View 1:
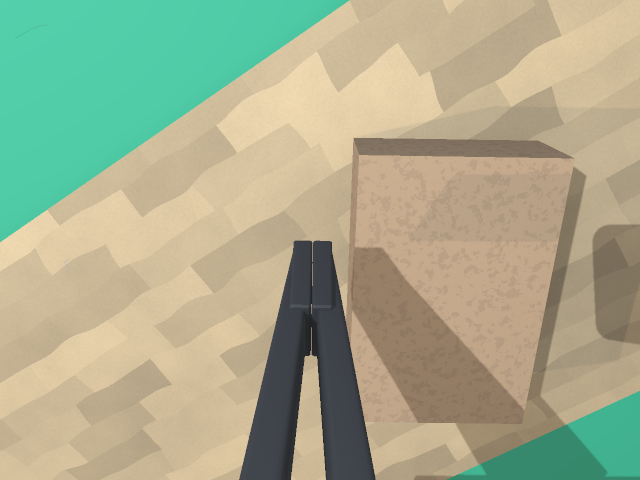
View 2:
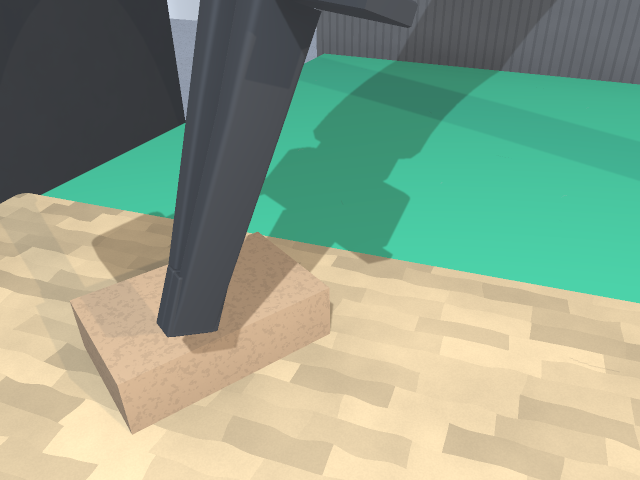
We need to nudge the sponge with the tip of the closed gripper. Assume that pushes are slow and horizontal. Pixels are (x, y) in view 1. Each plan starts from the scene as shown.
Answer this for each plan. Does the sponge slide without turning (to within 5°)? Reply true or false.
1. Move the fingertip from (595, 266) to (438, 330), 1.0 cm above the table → false
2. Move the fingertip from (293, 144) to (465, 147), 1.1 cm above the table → false
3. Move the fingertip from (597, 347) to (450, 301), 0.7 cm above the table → false
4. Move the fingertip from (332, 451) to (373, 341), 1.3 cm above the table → false
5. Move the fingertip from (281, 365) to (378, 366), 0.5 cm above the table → false
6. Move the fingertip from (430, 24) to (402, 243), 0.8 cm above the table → false
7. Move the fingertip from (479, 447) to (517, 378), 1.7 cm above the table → false
